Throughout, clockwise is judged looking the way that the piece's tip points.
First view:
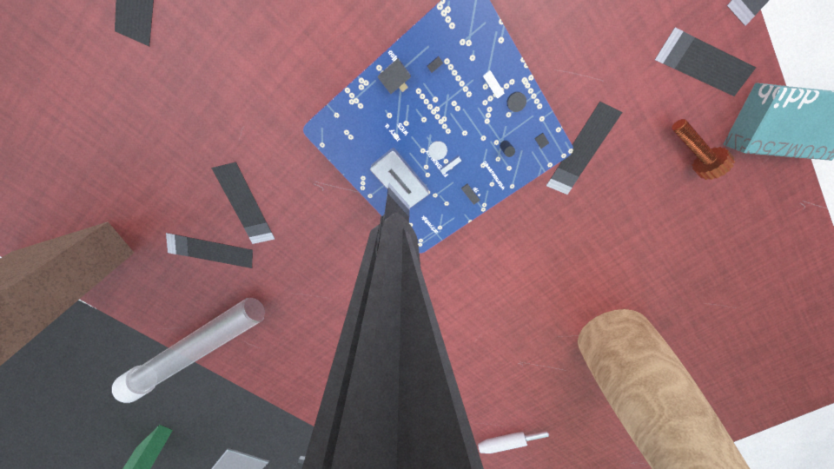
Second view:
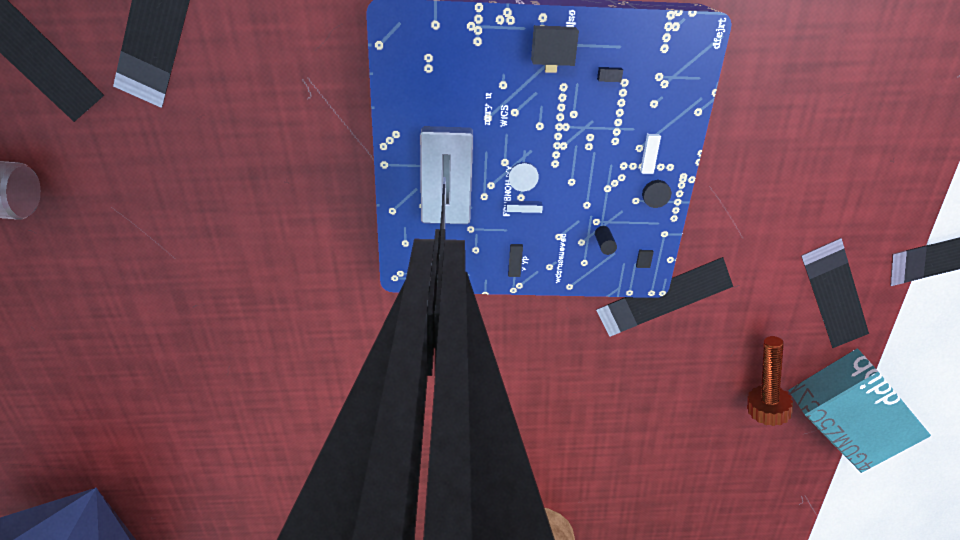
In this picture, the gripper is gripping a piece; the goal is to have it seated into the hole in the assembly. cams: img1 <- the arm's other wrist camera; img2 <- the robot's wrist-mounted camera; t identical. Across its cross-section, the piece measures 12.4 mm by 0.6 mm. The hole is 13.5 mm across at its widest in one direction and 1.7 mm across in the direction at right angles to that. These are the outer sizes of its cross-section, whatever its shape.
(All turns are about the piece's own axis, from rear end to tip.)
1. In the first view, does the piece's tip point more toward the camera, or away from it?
away
